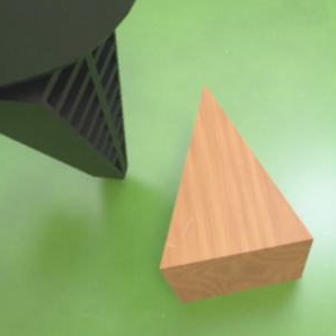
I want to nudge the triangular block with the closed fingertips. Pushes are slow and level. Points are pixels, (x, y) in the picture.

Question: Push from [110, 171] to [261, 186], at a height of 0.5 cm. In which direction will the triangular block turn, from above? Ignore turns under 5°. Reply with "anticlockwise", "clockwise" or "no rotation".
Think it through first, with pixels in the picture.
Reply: In the picture, it goes mostly right.
The center of mass is at [228, 214]. Projected to the push's height, it's at [231, 232].
The push's line passes above the center of mass.
Pushing right, above the center of mass, turns it clockwise.
Answer: clockwise
